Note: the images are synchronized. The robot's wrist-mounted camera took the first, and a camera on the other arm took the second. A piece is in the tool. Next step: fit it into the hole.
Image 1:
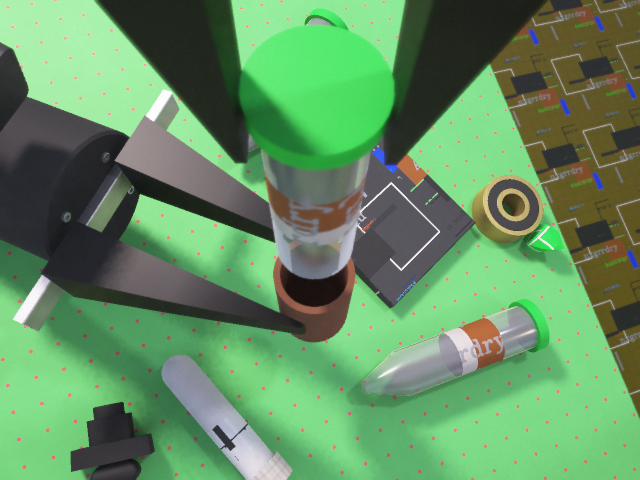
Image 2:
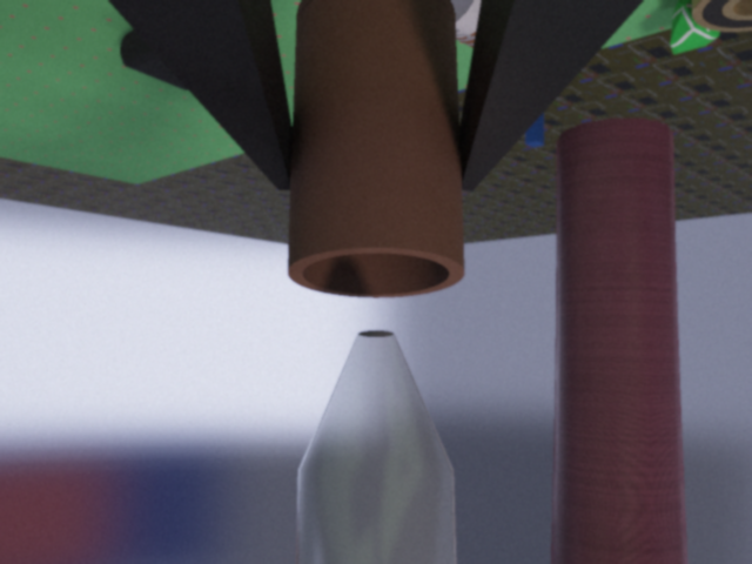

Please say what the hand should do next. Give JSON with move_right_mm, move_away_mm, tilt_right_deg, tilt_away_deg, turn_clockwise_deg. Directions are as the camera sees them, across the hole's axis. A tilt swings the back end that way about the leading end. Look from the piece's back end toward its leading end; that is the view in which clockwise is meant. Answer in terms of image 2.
{"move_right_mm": 0.0, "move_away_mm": 0.0, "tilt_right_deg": 0, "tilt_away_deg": 0, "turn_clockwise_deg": 0}
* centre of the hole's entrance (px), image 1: (314, 273)
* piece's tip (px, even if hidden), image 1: (314, 264)
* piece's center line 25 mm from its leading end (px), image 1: (314, 242)
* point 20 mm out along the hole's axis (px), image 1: (314, 257)
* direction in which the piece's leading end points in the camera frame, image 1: [-0.01, 0.36, 0.93]
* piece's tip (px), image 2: (376, 333)
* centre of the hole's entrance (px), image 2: (375, 276)
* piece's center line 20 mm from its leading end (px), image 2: (376, 443)
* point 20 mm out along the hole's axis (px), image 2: (375, 380)
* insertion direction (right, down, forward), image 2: [0.00, -0.96, 0.27]
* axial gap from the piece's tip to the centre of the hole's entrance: 11.3 mm
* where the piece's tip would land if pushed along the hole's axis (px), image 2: (376, 276)
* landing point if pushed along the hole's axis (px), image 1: (314, 273)
